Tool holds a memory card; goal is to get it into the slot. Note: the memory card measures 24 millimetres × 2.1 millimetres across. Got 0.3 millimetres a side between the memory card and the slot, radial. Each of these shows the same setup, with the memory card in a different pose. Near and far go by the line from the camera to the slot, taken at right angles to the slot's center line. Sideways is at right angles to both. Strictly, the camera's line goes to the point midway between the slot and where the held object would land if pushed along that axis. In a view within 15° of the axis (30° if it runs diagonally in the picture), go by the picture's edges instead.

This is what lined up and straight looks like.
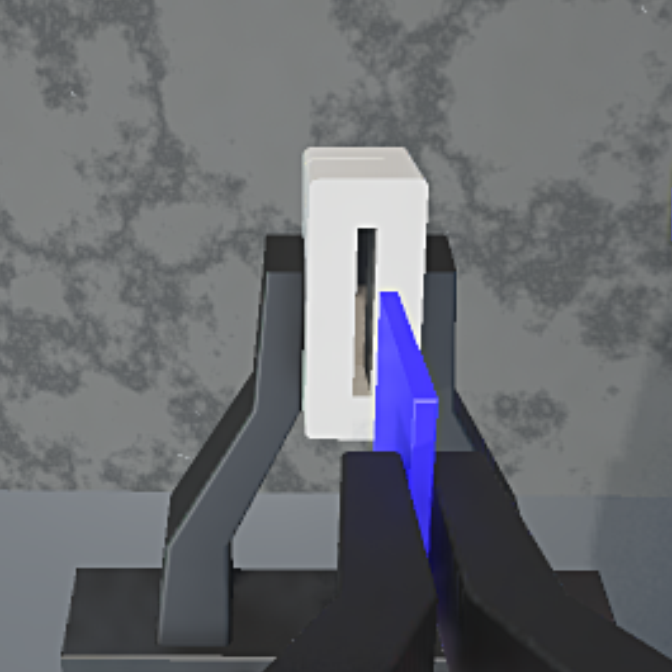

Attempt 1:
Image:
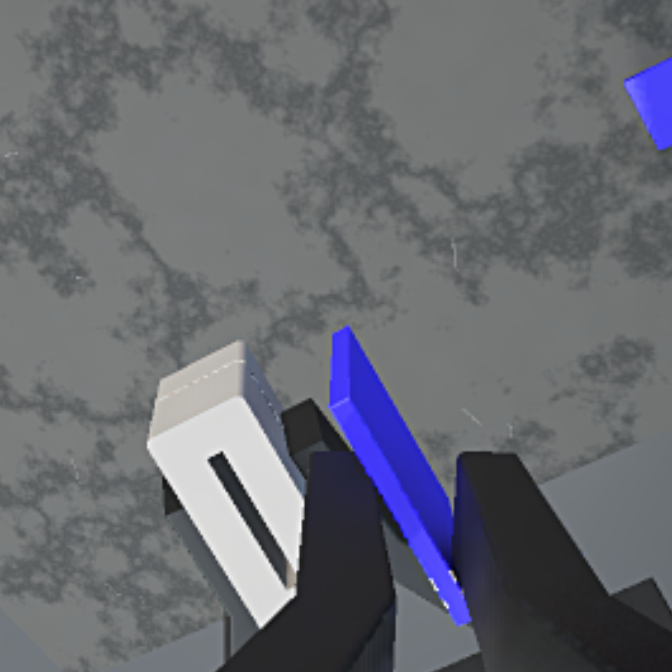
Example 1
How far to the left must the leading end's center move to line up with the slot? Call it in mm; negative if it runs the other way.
18.9
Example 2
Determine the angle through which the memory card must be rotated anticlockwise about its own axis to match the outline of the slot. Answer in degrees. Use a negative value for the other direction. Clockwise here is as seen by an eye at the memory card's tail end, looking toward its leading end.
-2
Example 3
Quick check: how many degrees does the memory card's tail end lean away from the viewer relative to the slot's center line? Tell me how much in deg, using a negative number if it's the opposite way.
-8
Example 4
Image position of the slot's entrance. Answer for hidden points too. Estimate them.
(255, 522)
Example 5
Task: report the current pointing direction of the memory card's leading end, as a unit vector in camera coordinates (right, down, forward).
[0.10, -0.23, 0.97]

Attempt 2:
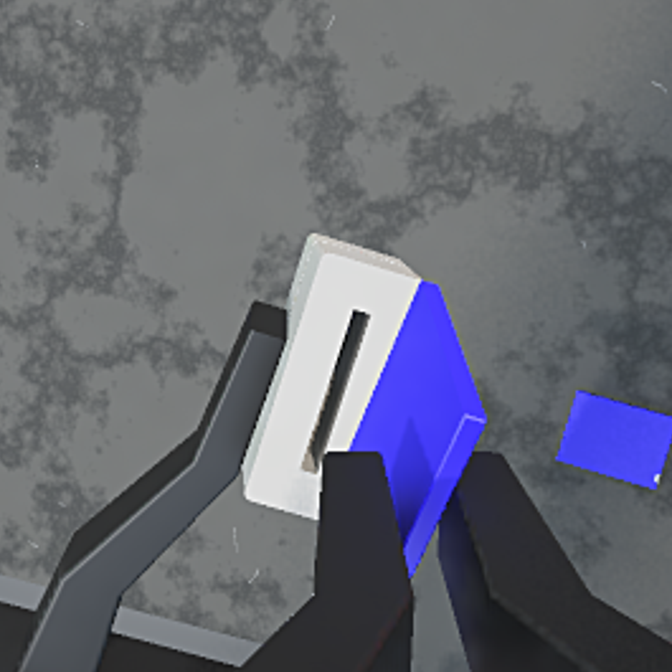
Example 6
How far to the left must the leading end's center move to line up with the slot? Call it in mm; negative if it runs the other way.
2.8
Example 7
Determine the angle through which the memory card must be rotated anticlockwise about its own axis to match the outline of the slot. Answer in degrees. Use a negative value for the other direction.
1
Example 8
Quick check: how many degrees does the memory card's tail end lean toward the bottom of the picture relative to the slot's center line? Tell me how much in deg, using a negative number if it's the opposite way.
13
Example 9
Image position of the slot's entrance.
(335, 393)
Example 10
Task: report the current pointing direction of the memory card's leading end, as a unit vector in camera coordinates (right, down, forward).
[0.03, -0.43, 0.90]

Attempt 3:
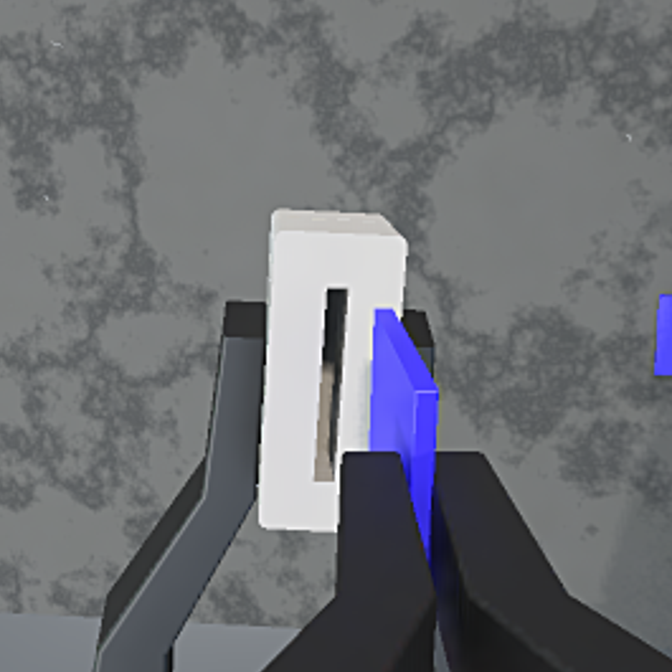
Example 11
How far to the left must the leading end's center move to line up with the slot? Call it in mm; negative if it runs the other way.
4.7
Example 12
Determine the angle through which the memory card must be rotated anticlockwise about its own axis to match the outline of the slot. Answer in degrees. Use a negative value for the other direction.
-3
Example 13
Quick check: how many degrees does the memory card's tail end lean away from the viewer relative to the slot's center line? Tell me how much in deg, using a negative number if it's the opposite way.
2
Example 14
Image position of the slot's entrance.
(330, 386)
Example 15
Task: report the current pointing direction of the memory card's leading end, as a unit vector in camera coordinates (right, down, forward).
[0.01, -0.27, 0.96]

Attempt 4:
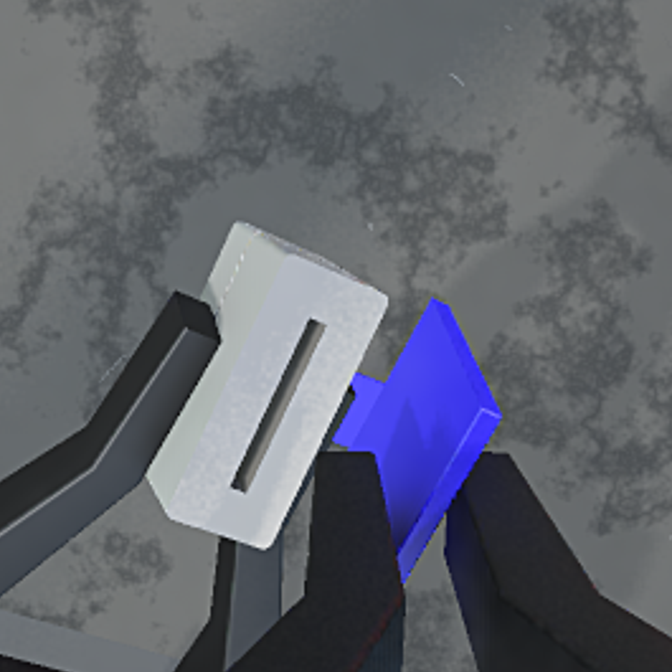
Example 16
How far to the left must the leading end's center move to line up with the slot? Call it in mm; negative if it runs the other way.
8.0
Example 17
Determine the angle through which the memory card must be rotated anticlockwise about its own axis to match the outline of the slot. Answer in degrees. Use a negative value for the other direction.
-1
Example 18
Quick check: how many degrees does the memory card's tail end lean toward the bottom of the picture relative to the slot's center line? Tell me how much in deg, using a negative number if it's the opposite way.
3
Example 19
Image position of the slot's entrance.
(277, 407)
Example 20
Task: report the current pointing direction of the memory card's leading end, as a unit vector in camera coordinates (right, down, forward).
[0.03, -0.35, 0.94]

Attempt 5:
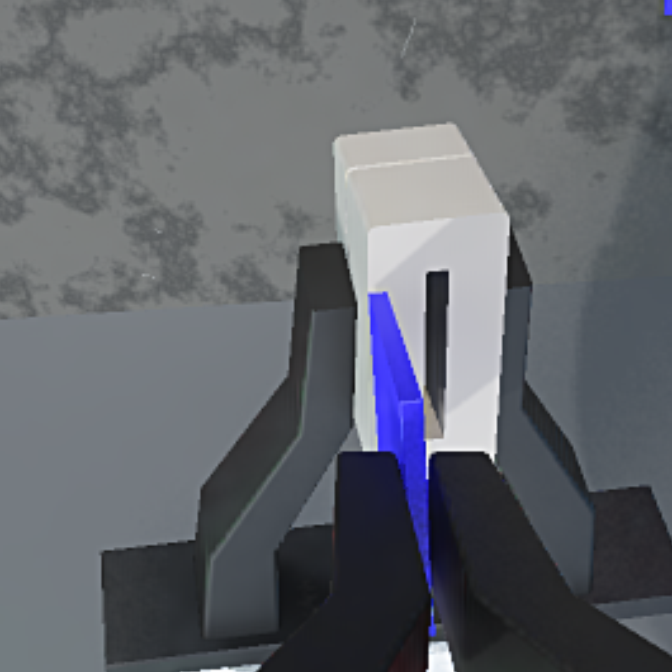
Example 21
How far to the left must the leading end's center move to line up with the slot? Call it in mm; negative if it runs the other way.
-6.9
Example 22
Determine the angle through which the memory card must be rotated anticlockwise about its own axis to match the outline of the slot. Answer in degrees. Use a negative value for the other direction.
-1
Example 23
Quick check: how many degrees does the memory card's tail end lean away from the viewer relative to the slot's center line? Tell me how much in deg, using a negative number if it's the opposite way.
-16
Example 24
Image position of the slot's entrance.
(435, 359)
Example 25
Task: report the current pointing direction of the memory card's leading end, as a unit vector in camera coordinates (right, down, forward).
[0.03, -0.35, 0.94]

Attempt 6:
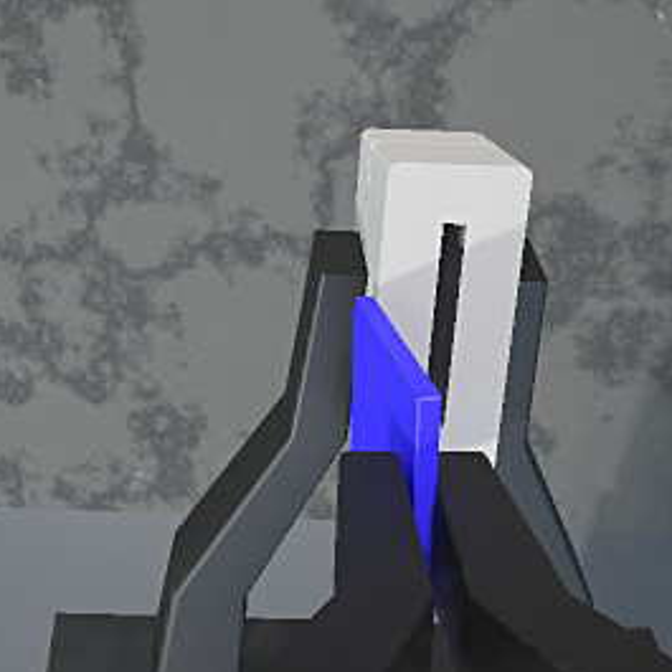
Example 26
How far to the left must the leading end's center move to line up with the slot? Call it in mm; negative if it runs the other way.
-11.7
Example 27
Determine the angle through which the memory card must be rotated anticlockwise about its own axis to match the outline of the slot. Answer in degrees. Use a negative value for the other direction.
-3
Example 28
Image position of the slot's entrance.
(443, 329)
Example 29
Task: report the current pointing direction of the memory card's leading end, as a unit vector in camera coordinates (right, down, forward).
[-0.07, -0.33, 0.94]

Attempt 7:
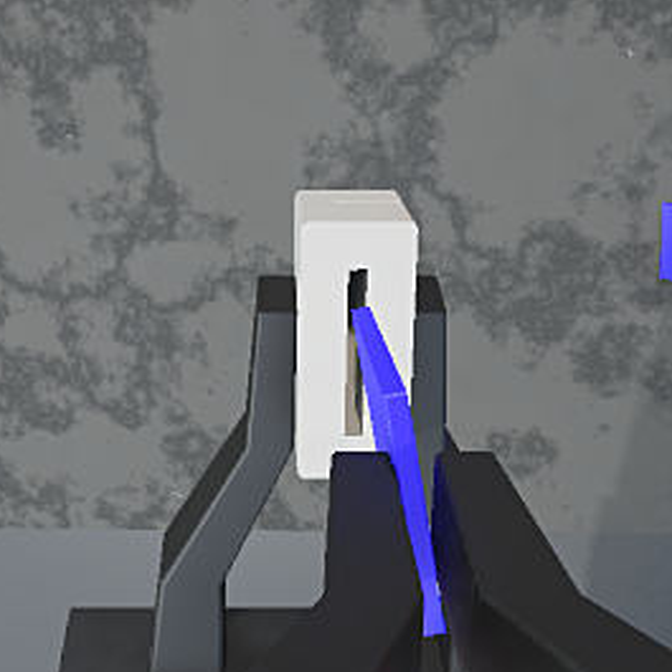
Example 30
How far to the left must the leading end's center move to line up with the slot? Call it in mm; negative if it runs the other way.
1.0
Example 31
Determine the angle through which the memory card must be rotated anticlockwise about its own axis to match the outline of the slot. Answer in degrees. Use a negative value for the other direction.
-11
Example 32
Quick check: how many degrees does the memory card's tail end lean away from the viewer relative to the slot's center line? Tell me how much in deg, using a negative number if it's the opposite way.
-2
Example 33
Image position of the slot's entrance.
(355, 354)
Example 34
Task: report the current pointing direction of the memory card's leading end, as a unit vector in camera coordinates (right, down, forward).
[0.01, -0.28, 0.96]
